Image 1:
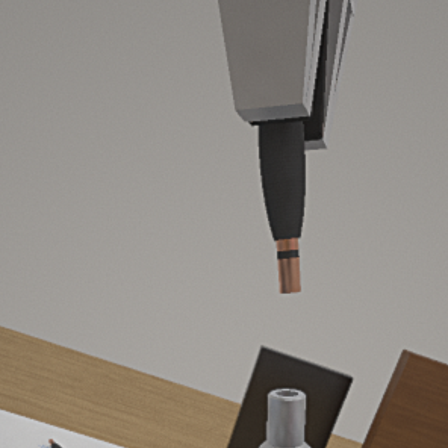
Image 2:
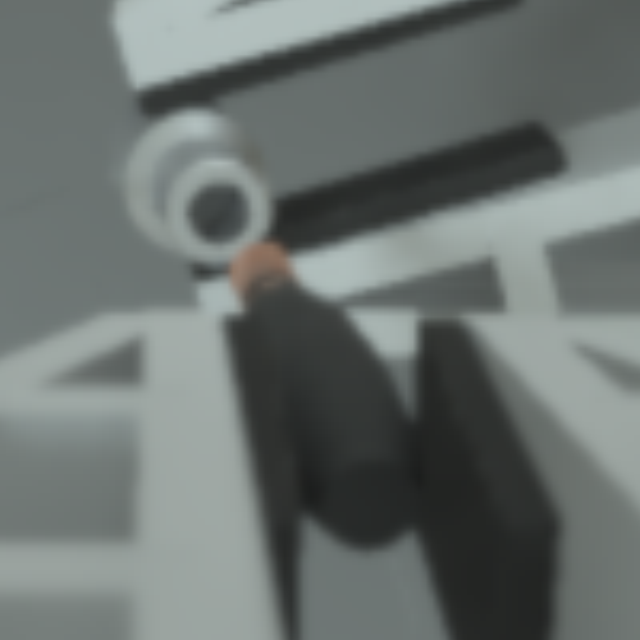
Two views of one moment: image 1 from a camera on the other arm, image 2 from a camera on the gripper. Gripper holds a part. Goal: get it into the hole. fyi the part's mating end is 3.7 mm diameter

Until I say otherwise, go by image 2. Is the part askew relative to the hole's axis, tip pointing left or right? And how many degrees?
Right, 1 degree
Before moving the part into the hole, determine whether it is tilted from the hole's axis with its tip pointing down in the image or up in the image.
Up
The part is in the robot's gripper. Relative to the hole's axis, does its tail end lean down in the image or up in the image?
Down
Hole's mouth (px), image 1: (287, 393)
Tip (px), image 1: (290, 292)
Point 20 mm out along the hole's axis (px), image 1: (291, 278)
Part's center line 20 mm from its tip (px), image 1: (282, 160)
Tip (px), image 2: (260, 272)
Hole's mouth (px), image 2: (219, 213)
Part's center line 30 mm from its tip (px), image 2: (359, 481)
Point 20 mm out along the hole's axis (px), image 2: (269, 279)
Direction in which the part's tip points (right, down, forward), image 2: [-0.12, -0.36, 0.93]
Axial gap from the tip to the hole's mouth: 18 mm
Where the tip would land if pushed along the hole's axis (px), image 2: (216, 214)
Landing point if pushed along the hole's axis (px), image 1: (286, 393)
